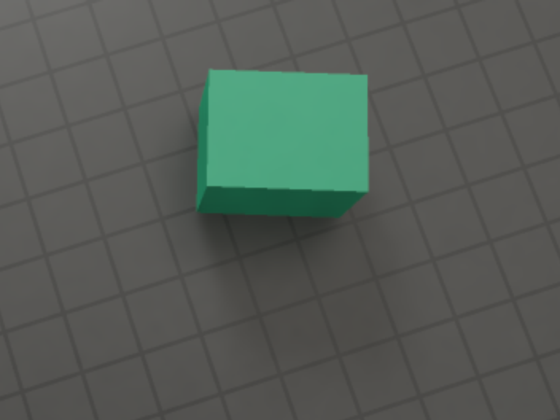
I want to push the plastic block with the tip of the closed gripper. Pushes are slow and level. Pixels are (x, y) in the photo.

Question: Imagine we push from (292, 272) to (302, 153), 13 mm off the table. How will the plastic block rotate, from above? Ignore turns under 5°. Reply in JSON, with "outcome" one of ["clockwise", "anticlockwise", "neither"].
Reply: {"outcome": "anticlockwise"}
